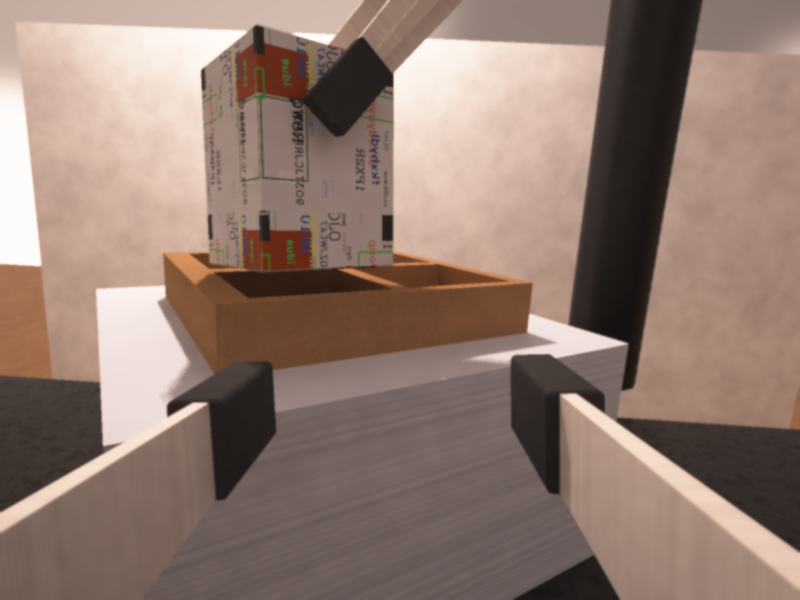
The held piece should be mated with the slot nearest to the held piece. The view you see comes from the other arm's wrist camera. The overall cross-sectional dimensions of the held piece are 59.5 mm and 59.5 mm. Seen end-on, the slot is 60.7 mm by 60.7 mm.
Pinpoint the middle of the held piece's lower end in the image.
[299, 265]
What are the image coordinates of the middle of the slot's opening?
[299, 280]
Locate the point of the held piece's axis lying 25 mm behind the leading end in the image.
[298, 208]
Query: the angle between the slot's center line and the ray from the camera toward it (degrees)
80
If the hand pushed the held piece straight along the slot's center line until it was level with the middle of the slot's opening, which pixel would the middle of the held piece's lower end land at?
[299, 278]
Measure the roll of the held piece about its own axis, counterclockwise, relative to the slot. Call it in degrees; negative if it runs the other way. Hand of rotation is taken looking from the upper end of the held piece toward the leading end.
7
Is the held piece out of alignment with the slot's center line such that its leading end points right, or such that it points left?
right
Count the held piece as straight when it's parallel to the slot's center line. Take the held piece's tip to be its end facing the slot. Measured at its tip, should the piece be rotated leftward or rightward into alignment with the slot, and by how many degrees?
Leftward, 2°
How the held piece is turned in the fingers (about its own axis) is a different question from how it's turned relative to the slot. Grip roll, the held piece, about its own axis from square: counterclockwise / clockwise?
counterclockwise
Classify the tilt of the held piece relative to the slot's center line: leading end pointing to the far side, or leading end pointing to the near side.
near side
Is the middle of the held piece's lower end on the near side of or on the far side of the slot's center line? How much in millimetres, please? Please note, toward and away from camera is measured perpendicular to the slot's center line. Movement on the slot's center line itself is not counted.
Hard to tell from this view: somewhere between 1 mm to the near side and 10 mm to the far side. I'd look again from closer, or from another side.
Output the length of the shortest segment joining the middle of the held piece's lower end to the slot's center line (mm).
3
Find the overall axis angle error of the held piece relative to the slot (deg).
5
